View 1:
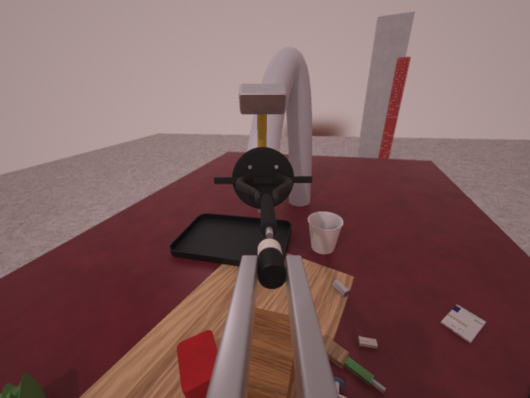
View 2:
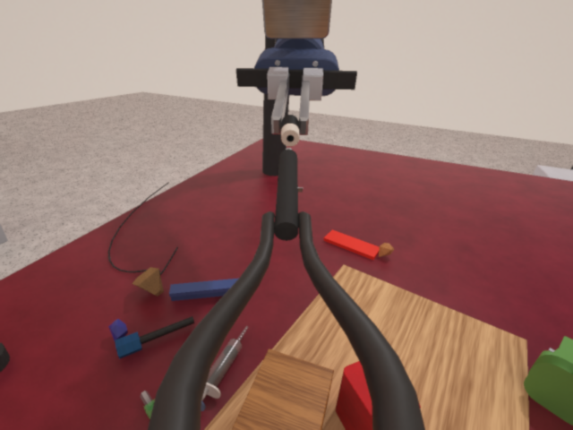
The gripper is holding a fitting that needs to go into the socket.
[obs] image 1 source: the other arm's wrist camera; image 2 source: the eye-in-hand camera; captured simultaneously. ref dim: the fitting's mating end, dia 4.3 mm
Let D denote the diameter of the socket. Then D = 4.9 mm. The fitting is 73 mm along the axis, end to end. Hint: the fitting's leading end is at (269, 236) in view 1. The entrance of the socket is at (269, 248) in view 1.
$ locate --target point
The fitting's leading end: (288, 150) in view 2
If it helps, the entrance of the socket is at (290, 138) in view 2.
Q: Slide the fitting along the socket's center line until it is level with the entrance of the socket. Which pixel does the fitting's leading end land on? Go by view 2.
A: (288, 138)

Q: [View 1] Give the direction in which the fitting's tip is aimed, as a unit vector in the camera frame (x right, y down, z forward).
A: [0.01, 0.30, -0.95]

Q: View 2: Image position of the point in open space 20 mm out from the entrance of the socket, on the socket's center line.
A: (290, 154)

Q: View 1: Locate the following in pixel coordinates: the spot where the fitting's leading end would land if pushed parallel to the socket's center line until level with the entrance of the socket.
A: (271, 248)

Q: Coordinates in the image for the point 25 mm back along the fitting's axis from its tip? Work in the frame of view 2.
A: (288, 172)

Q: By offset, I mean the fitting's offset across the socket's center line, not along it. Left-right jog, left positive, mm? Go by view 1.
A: 1.1 mm

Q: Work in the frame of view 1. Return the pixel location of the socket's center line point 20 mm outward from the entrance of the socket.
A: (267, 233)

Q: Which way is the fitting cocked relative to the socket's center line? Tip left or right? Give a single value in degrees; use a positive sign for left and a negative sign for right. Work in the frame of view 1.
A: 1

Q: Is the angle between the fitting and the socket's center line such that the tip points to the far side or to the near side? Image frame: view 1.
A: Far side

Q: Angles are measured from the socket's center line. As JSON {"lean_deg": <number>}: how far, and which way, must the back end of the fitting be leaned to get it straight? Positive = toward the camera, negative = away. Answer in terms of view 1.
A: {"lean_deg": -2}

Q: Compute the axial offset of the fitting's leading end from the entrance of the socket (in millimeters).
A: 15.7

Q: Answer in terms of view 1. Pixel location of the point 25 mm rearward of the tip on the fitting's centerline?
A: (268, 219)

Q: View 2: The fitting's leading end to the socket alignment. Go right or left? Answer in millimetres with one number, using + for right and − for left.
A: 1.1

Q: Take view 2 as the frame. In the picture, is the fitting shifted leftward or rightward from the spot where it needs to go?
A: It's shifted leftward.

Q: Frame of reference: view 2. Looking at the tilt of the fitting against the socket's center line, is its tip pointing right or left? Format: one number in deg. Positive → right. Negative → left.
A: 1
